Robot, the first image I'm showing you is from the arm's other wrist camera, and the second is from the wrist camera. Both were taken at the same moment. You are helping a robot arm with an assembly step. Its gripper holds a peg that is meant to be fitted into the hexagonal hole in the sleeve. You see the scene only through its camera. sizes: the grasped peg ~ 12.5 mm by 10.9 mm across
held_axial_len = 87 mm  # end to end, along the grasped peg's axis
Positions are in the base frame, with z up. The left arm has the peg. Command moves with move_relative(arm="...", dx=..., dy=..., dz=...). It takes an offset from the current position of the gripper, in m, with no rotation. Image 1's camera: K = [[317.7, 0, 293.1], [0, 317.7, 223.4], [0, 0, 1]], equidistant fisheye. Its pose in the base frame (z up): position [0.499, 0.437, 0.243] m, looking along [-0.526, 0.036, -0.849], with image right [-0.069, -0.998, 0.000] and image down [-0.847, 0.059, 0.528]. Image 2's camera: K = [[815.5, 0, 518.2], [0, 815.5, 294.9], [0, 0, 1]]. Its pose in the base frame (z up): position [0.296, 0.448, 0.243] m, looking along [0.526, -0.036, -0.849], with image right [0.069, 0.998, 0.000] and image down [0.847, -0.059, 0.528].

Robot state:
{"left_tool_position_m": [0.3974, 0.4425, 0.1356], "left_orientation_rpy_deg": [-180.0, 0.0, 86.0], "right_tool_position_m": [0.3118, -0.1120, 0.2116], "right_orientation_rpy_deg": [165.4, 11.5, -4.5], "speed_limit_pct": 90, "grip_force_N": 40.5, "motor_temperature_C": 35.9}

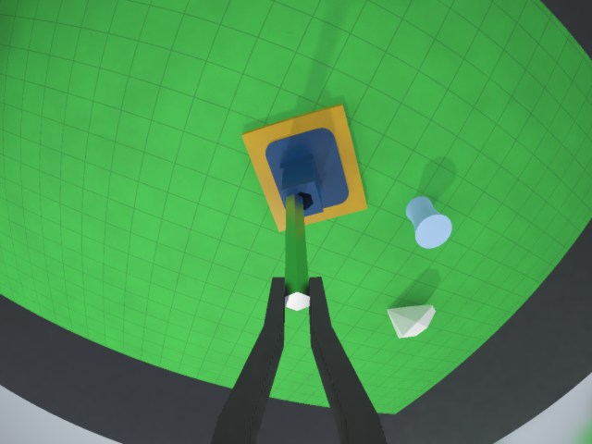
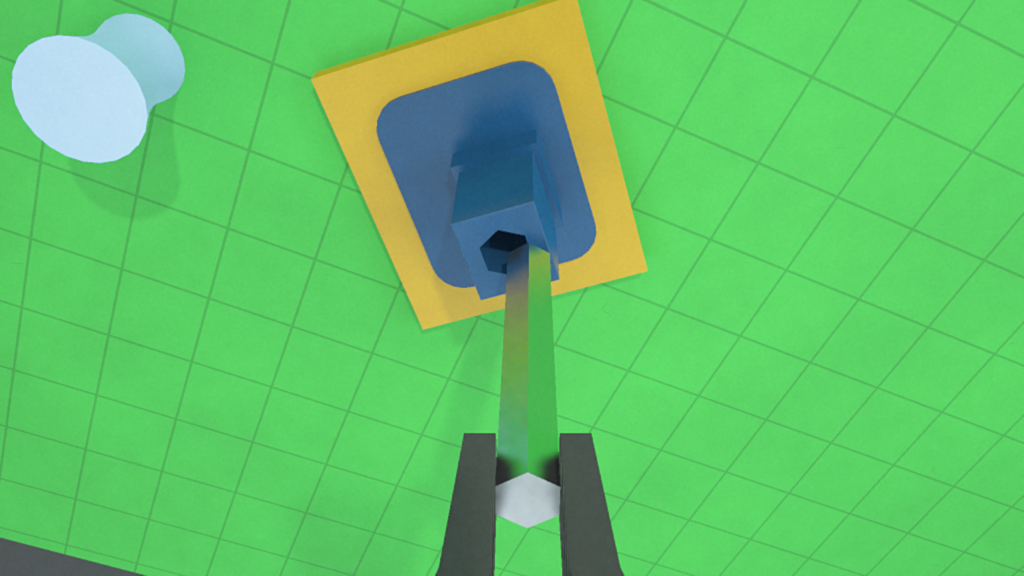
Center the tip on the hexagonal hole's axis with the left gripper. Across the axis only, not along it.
move_relative(arm="left", dx=-0.0019, dy=-0.0058, dz=0.0000)
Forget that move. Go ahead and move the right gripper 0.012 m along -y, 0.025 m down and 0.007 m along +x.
move_relative(arm="right", dx=0.0070, dy=-0.0120, dz=-0.0250)
